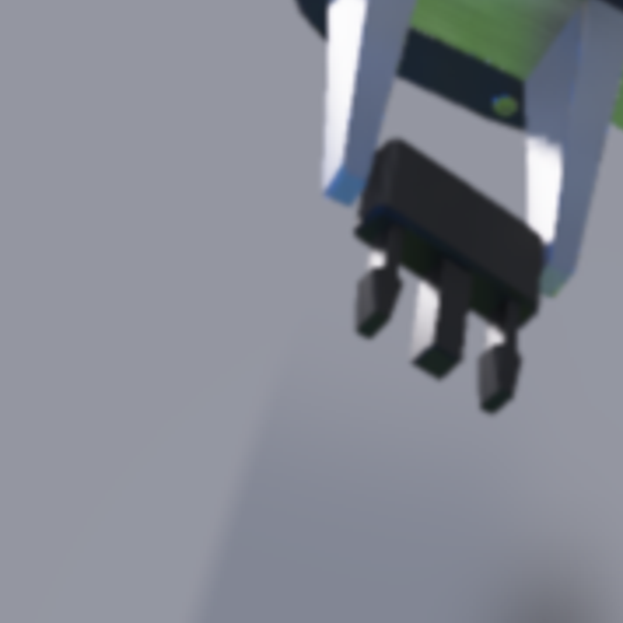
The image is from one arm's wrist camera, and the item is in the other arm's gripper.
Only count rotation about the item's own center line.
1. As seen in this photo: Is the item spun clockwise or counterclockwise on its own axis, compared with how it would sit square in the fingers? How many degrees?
10.4 degrees clockwise
